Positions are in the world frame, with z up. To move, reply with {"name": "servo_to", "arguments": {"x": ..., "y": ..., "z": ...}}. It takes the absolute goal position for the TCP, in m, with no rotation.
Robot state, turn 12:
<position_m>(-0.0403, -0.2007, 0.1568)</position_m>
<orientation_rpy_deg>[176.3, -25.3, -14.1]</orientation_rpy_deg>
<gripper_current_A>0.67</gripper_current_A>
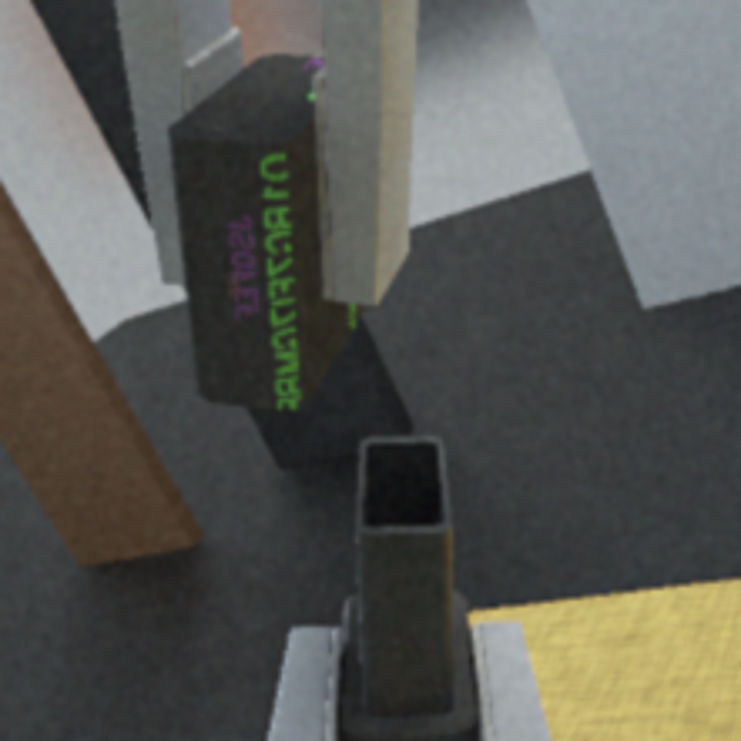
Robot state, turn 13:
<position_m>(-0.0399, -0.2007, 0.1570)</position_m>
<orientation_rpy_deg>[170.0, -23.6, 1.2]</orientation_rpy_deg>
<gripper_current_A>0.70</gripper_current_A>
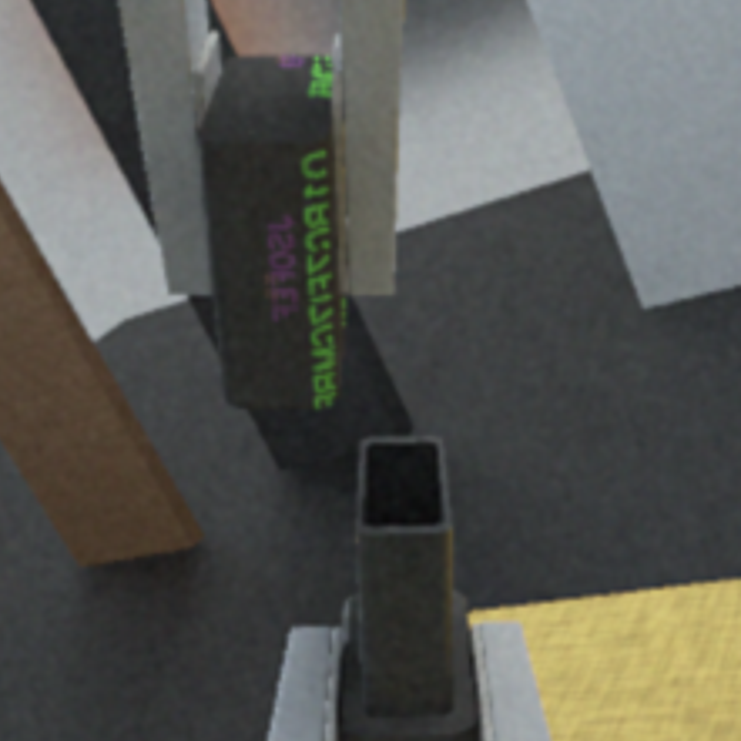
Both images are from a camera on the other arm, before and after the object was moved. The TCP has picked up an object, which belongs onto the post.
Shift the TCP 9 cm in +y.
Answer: {"name": "servo_to", "arguments": {"x": -0.0399, "y": -0.1107, "z": 0.1570}}

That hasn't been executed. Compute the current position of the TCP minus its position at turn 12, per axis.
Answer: (0.0004, 0.0000, 0.0002)
